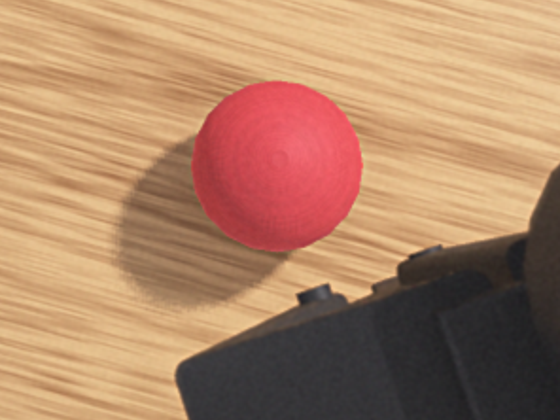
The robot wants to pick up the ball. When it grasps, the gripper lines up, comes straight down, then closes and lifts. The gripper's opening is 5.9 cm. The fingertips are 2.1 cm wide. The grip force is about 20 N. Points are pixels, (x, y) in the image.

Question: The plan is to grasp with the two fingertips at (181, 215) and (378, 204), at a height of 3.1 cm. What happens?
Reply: It's held firmly, and lifts cleanly.
